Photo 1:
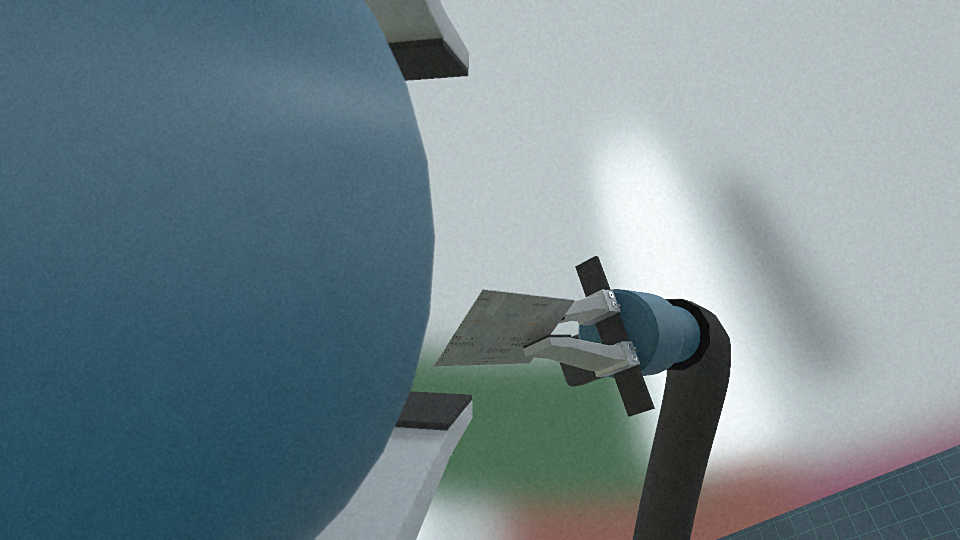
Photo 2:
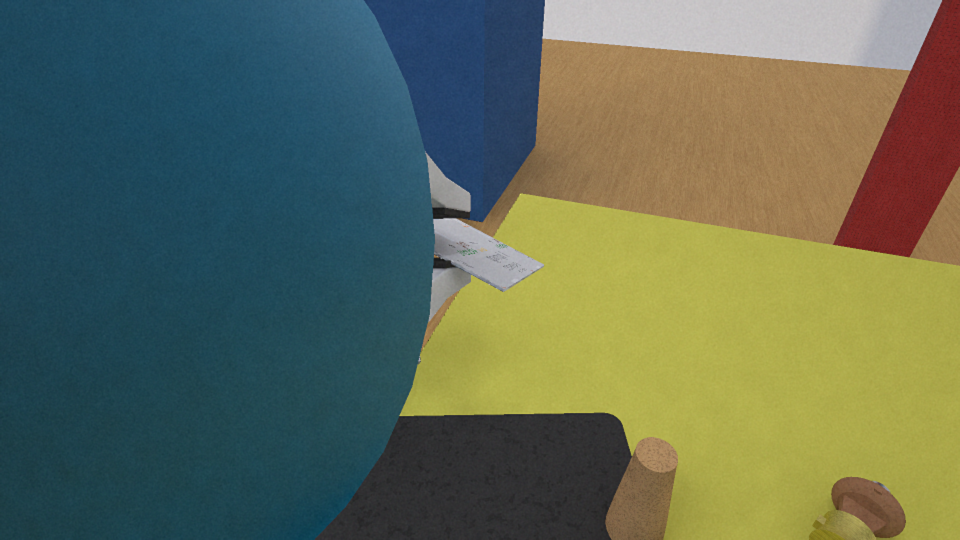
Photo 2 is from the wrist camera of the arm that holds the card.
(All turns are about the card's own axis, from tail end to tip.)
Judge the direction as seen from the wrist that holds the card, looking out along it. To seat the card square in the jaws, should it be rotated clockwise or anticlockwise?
anticlockwise
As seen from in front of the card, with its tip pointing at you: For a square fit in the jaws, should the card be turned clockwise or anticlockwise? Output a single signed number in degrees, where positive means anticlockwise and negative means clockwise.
-28
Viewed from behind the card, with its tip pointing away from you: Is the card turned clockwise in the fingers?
yes
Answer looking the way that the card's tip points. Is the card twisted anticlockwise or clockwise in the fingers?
clockwise
